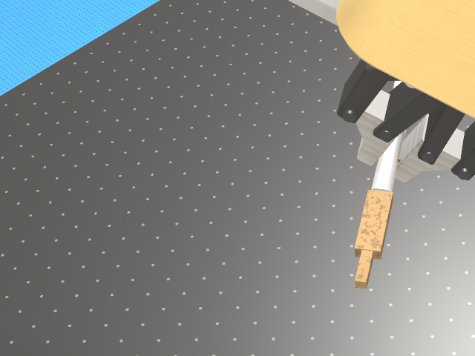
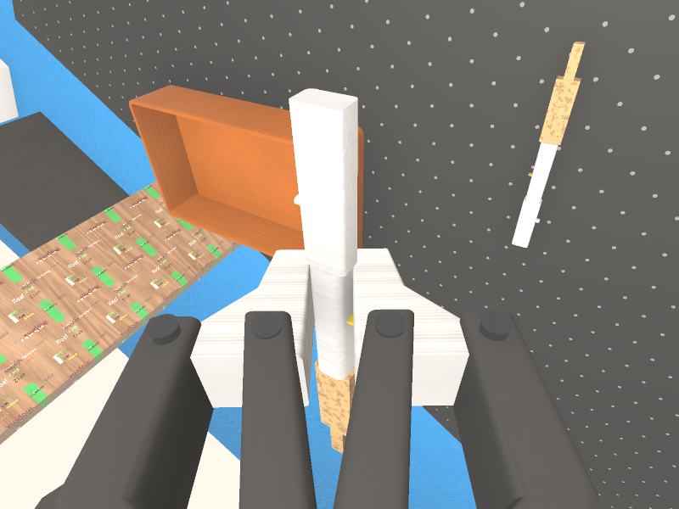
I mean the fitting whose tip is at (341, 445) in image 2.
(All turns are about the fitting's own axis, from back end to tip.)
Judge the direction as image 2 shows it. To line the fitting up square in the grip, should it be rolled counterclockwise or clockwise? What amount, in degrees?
Counterclockwise, 30.7°

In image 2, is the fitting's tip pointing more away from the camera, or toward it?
Away

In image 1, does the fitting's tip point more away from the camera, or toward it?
Toward

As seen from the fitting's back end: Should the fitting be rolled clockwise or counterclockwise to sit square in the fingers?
Counterclockwise

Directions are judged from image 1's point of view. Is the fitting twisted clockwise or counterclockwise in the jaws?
Counterclockwise

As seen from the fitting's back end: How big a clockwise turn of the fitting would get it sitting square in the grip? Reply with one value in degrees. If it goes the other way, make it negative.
-30.7
